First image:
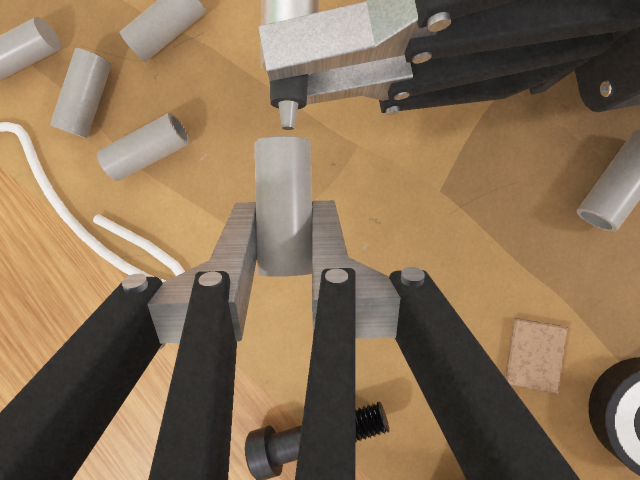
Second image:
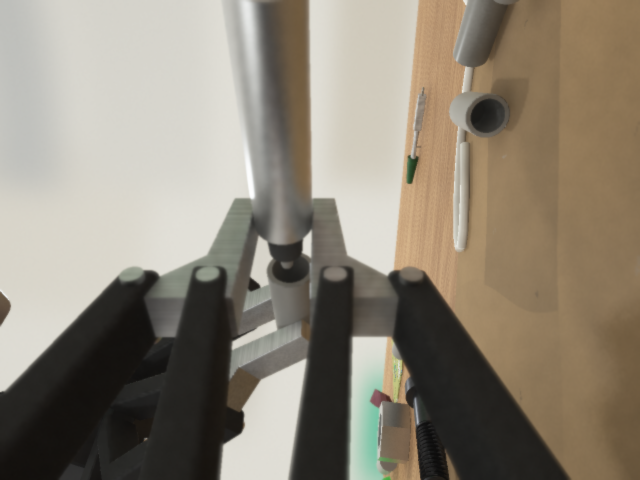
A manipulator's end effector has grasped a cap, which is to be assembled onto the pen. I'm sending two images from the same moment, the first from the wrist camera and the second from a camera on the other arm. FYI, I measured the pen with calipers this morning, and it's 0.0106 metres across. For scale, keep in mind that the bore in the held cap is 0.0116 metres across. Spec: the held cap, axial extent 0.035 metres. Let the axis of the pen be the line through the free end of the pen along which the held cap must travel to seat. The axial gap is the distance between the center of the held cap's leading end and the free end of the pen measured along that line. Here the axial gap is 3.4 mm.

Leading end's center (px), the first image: [282, 142]
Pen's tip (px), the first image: [287, 128]
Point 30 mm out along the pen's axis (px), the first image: [285, 241]
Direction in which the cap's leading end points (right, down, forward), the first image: [-0.02, -1.00, 0.00]
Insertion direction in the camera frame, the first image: [0.02, -1.00, 0.04]
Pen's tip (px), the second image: [287, 264]
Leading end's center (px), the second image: [290, 268]
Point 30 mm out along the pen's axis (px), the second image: [291, 320]
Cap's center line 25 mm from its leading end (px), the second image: [296, 317]
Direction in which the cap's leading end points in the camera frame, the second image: [-0.04, -0.73, -0.69]
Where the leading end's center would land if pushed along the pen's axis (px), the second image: [290, 260]
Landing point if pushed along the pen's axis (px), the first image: [282, 129]

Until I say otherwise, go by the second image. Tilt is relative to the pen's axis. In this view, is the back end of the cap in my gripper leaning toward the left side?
No

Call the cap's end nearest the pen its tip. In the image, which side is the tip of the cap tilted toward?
Left

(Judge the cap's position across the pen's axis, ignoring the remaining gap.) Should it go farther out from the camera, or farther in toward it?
Farther in toward the camera, 1 mm.

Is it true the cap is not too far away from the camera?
No

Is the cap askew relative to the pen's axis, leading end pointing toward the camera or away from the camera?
Away

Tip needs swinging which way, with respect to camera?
Toward the camera.

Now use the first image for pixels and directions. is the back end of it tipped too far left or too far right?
right
